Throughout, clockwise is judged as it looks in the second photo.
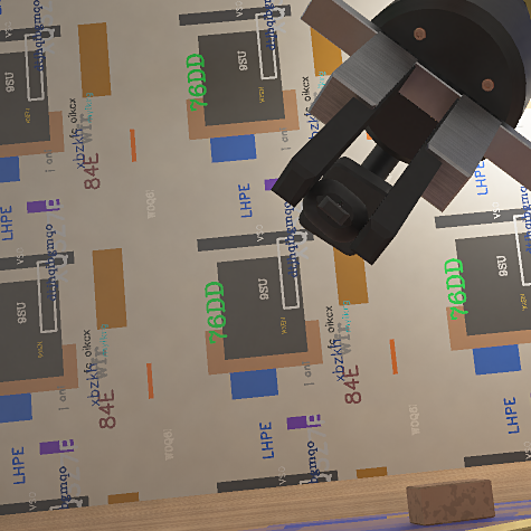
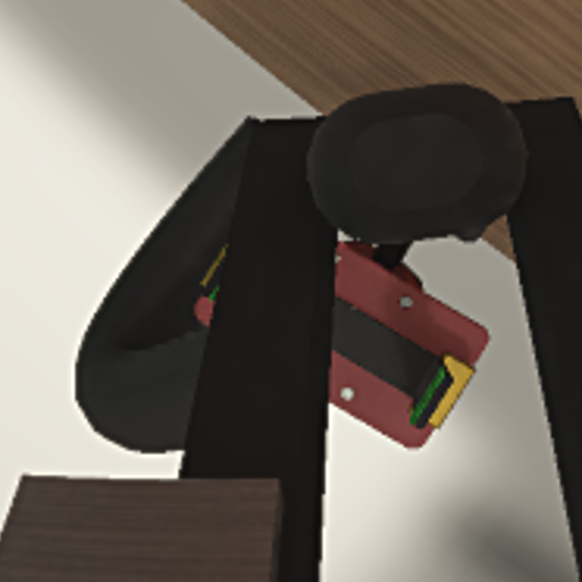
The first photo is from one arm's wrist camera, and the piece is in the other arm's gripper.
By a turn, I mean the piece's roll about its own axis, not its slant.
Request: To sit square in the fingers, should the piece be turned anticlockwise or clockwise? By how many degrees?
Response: 4° clockwise
